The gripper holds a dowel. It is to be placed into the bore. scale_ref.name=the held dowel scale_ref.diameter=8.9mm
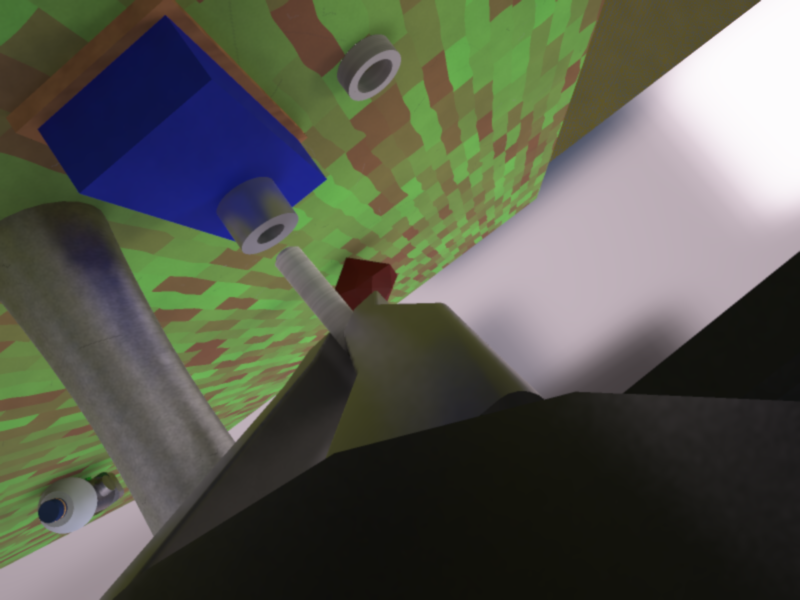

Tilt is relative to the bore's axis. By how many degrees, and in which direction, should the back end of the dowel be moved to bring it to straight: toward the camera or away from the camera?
3.0°, away from the camera

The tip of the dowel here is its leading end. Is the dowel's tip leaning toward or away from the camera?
It's leaning away from the camera.

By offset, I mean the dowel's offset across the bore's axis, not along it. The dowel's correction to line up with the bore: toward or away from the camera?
Toward

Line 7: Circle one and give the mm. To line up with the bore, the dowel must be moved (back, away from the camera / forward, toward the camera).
Forward, toward the camera, 2.7 mm
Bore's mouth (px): (270, 234)
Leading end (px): (284, 253)
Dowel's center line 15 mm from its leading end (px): (315, 290)
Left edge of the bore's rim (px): (257, 242)
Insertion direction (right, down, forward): [-0.58, -0.80, 0.13]
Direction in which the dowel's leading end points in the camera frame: [-0.64, -0.75, 0.17]
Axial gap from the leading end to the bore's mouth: 6.3 mm
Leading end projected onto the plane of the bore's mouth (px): (273, 236)
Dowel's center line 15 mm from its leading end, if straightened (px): (313, 293)
